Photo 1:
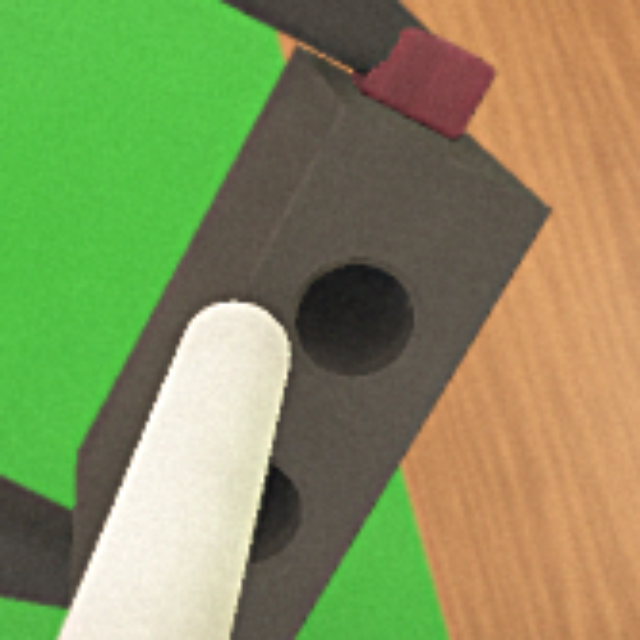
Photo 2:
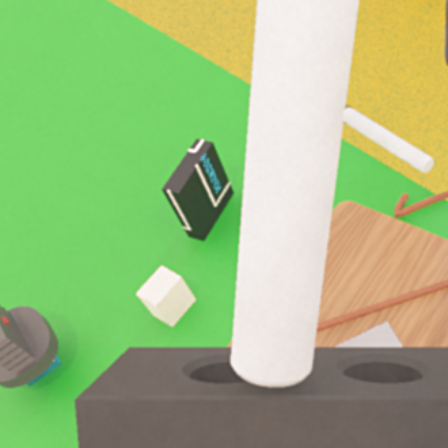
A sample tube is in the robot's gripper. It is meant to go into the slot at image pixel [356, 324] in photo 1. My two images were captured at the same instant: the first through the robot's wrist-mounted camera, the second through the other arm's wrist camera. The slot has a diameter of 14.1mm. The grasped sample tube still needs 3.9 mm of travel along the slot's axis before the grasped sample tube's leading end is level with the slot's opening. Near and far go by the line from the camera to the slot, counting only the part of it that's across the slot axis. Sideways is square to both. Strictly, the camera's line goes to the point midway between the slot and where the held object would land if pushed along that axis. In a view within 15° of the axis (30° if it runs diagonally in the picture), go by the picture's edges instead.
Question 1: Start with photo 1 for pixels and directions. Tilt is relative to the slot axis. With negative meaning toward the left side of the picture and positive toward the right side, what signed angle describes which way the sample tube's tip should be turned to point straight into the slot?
-11°

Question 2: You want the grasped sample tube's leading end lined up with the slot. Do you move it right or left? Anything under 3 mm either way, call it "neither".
right

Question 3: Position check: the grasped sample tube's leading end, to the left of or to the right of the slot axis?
left
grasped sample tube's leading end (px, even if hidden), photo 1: [236, 350]
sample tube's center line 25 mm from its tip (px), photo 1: [209, 435]
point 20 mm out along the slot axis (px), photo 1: [384, 382]
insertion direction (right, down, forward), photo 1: [0.02, -0.27, 0.96]
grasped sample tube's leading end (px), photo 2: [271, 368]
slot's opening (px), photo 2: [228, 367]
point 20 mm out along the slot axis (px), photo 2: [225, 256]
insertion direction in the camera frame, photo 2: [0.00, 0.98, 0.20]
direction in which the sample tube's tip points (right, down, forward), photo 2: [-0.11, 0.93, 0.35]
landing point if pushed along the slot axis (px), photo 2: [271, 391]
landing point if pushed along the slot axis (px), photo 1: [233, 339]
